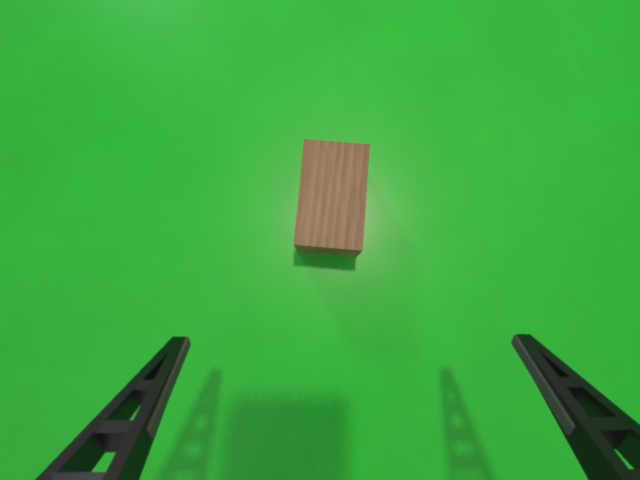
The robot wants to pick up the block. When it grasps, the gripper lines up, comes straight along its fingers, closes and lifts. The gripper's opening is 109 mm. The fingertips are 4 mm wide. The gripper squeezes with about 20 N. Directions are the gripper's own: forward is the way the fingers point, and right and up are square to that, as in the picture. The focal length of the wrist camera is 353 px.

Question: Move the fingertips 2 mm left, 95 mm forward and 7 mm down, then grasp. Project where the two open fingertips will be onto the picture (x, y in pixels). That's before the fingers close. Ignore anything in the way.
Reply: (240, 224) and (428, 223)

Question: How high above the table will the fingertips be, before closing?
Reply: 3 mm

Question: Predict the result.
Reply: It's held firmly, and lifts cleanly.
